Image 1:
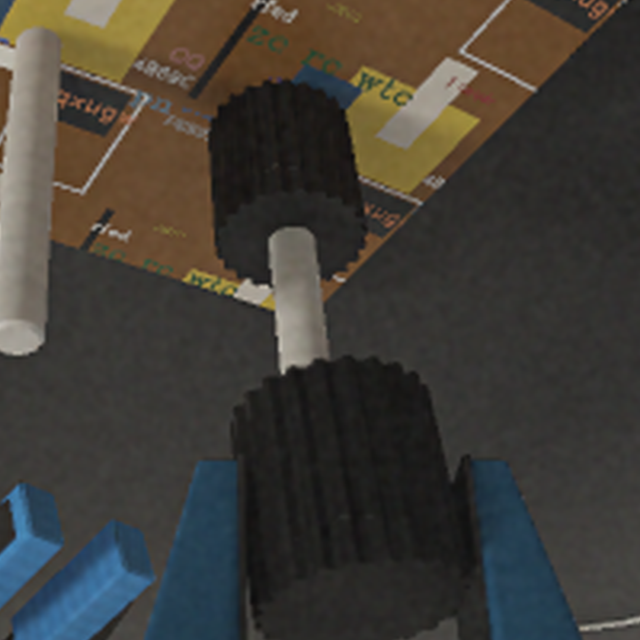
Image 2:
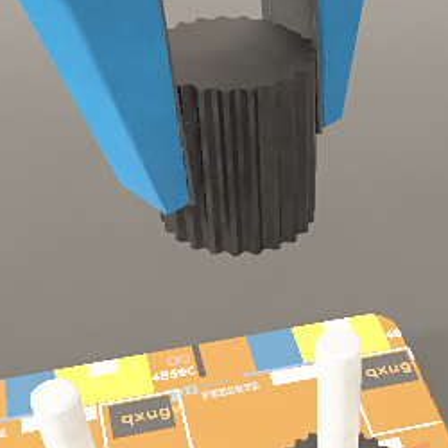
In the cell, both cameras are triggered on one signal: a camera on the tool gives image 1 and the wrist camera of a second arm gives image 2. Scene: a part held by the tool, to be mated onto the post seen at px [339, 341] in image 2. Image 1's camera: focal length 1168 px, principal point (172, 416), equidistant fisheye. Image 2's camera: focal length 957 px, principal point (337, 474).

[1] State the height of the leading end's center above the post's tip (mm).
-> 12
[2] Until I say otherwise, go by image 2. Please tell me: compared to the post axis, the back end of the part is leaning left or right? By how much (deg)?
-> 1.3 degrees right
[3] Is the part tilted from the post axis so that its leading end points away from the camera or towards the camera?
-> towards
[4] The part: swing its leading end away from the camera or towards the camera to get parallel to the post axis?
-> away
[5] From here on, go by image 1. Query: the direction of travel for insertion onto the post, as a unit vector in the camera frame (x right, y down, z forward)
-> [-0.02, -0.84, 0.54]
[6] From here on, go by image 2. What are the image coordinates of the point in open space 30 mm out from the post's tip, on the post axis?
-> (341, 145)
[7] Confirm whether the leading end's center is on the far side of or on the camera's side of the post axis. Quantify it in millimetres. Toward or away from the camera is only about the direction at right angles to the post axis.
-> 14 mm to the far side
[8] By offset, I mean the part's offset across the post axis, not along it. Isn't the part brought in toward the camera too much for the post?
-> No
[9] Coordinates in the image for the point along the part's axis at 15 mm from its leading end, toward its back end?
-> (232, 107)
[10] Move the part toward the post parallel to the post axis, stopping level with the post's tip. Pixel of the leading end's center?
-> (244, 278)
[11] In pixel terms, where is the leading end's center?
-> (238, 211)
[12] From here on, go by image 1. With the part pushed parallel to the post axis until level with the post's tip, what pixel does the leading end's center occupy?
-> (320, 327)
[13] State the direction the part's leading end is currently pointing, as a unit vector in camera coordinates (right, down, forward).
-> [-0.07, -0.83, 0.56]
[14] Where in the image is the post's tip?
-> (311, 422)
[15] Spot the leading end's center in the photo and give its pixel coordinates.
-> (331, 416)
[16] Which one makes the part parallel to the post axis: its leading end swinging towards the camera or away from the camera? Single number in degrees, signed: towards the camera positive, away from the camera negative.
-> +0.9
